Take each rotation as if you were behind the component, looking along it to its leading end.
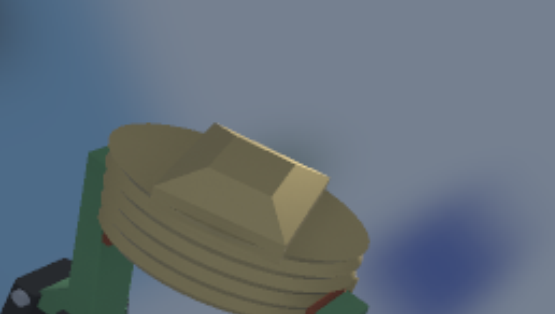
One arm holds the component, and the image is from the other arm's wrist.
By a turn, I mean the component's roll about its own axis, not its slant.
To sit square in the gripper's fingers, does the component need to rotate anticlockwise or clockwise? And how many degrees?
19 degrees anticlockwise
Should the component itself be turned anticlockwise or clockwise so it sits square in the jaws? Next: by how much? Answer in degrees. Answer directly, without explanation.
19 degrees anticlockwise
